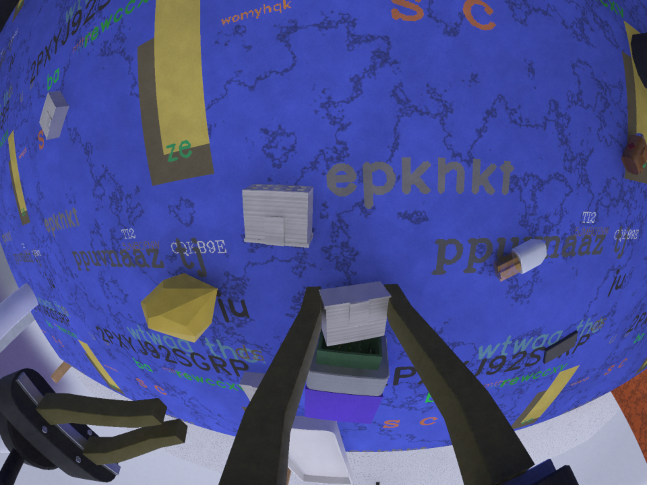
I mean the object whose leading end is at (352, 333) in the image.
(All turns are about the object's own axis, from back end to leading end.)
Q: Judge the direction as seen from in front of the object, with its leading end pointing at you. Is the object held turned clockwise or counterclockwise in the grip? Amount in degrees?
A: 11 deg clockwise

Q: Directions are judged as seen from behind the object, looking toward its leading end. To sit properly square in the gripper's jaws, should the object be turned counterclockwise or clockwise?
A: Clockwise

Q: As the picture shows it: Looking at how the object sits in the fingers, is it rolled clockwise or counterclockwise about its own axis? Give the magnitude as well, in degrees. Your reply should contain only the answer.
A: 11 deg counterclockwise

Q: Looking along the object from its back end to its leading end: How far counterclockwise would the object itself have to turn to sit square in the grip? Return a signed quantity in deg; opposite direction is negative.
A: -11
